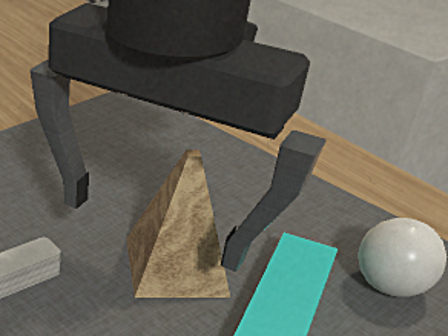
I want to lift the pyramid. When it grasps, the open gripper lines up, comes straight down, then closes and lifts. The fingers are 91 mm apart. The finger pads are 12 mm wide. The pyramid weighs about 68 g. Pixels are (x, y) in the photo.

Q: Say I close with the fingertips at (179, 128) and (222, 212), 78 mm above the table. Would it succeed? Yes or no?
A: Yes
